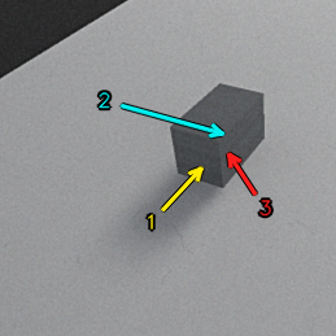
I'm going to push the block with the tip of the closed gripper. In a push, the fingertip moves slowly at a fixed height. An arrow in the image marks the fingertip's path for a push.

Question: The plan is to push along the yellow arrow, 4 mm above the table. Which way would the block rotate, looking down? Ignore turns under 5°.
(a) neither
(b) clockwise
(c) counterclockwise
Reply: a
